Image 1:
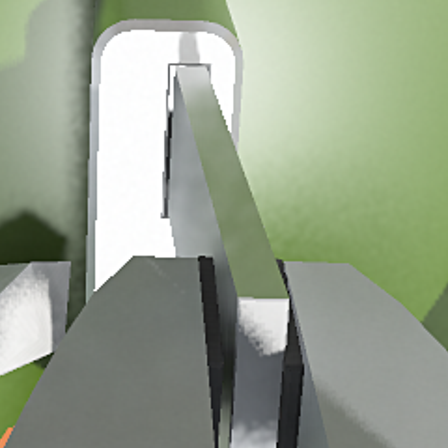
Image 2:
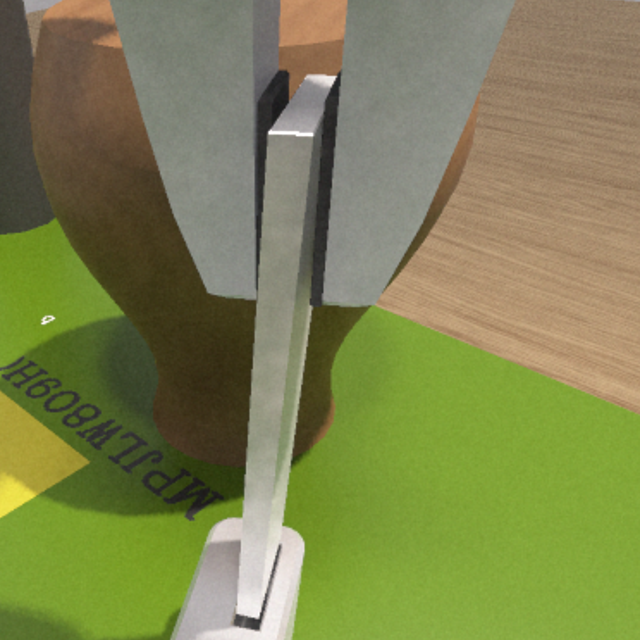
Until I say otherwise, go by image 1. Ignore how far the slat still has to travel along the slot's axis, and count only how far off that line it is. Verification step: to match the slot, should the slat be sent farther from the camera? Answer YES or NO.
YES
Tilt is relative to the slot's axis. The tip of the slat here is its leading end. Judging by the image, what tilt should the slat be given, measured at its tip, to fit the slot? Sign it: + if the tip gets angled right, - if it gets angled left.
2°
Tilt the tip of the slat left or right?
Right
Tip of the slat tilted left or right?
Left
